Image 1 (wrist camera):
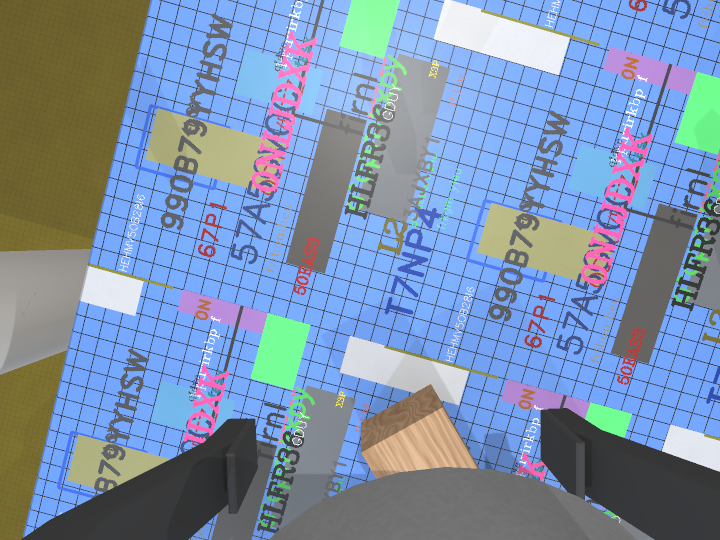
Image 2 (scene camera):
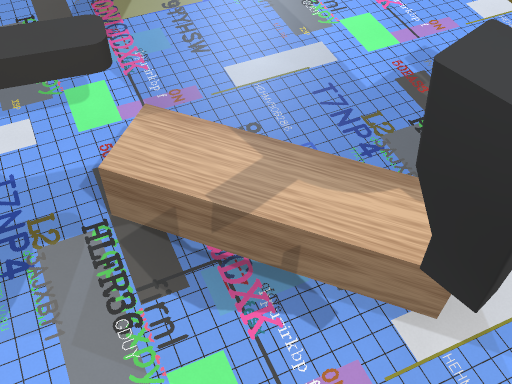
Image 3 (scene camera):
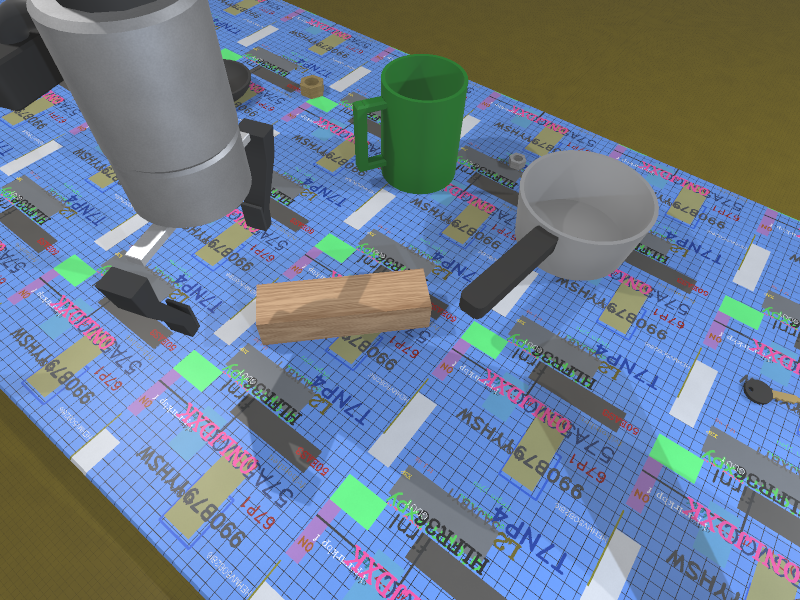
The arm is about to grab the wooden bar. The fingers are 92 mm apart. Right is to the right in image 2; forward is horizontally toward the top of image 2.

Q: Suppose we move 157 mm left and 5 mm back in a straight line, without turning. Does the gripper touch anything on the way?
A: No
